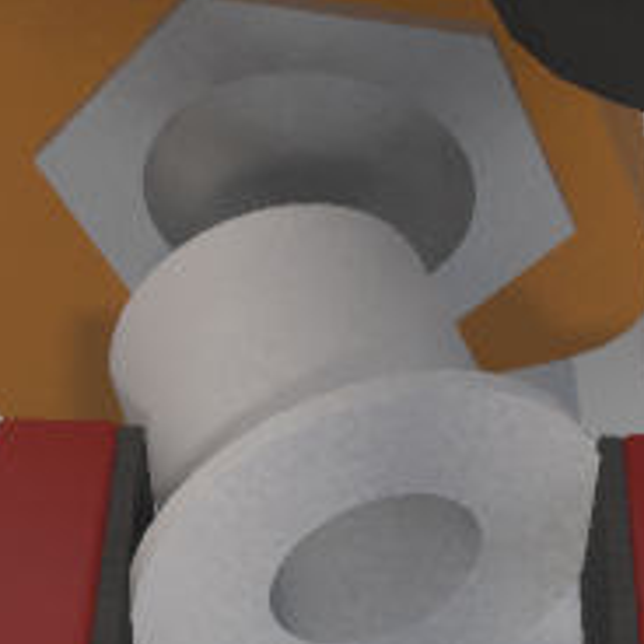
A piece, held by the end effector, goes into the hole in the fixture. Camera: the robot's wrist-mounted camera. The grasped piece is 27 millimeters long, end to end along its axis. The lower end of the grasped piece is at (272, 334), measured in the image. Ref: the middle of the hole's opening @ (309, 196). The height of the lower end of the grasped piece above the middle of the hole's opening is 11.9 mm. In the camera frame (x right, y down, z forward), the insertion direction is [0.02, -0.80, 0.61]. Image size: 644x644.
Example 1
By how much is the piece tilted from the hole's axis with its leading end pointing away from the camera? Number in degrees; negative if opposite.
+8
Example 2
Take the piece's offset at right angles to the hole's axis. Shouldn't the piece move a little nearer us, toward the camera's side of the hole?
Yes
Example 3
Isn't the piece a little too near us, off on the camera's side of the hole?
No
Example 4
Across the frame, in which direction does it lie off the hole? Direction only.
left
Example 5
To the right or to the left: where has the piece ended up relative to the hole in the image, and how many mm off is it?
To the left, 2.3 mm
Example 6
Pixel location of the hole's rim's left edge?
(142, 182)
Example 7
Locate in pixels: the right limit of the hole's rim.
(474, 210)
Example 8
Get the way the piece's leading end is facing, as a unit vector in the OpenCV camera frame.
[-0.34, -0.69, 0.64]
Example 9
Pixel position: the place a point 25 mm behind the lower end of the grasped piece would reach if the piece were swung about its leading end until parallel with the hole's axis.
(252, 584)
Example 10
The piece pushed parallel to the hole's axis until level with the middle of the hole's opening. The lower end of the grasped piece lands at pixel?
(281, 231)
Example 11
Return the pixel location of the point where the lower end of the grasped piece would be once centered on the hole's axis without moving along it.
(302, 300)
